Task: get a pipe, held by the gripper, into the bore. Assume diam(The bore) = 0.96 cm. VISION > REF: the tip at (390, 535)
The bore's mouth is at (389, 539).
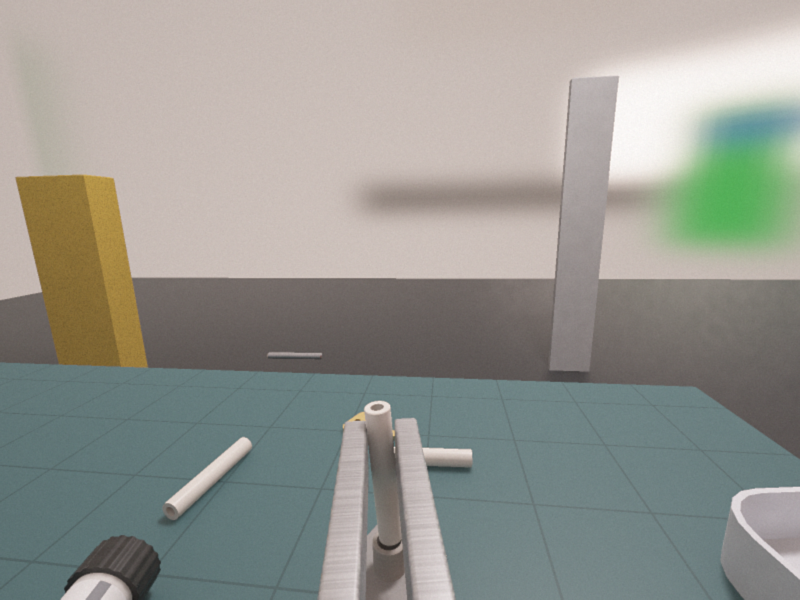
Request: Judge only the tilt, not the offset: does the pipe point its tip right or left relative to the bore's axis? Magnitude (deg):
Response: right, 4 degrees
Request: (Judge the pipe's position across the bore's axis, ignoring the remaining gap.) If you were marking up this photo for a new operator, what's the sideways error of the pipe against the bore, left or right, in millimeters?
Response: Right, 0.6 mm
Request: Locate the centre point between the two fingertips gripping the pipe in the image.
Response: (381, 443)
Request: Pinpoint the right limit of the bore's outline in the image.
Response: (401, 538)
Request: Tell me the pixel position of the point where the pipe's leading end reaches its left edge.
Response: (378, 536)
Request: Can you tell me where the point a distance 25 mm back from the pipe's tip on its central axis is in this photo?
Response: (384, 479)
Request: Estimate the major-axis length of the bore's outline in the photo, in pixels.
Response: 25 px
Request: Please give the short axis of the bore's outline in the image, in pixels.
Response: 21 px
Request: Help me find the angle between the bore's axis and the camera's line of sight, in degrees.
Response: 45 degrees
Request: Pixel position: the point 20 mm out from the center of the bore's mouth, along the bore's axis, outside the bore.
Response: (387, 494)
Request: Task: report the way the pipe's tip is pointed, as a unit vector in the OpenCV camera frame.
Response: [0.08, 0.97, 0.22]
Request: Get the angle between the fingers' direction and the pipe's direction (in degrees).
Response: 88 degrees
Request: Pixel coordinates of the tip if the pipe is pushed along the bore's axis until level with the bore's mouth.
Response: (390, 538)
